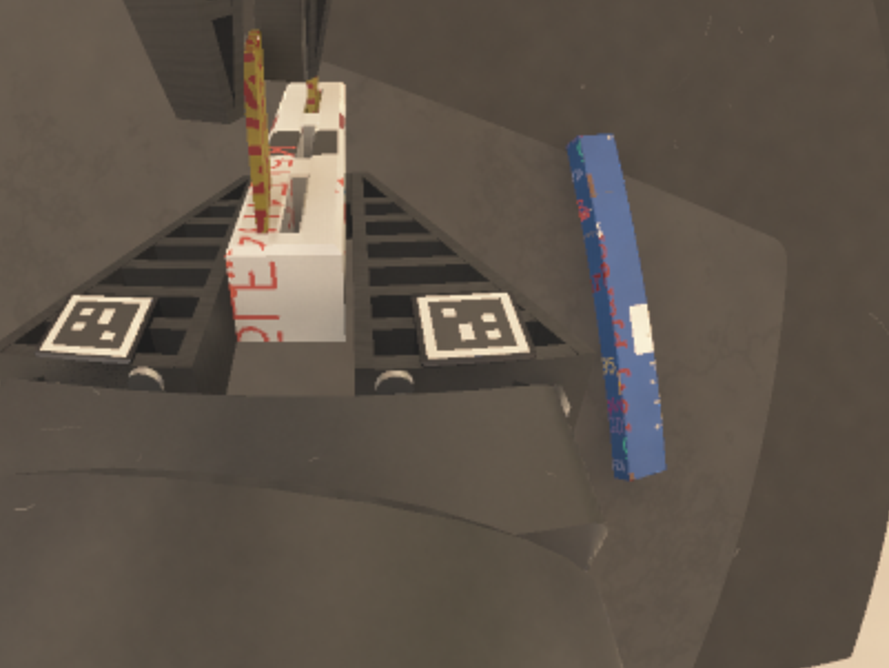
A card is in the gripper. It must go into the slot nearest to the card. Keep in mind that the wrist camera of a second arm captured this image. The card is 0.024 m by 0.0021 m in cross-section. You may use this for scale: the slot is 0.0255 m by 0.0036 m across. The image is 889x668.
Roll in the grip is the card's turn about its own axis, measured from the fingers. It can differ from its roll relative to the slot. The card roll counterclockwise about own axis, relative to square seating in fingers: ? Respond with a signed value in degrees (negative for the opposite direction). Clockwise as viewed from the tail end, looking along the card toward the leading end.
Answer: 27

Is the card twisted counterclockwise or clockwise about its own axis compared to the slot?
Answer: counterclockwise

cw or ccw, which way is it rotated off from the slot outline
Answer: ccw
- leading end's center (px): (264, 205)
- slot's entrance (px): (294, 200)
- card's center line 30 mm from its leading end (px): (252, 50)
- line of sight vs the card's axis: 65°

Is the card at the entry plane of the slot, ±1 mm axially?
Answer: yes
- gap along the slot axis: 0.4 mm
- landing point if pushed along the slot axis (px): (264, 207)
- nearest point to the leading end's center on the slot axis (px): (294, 198)
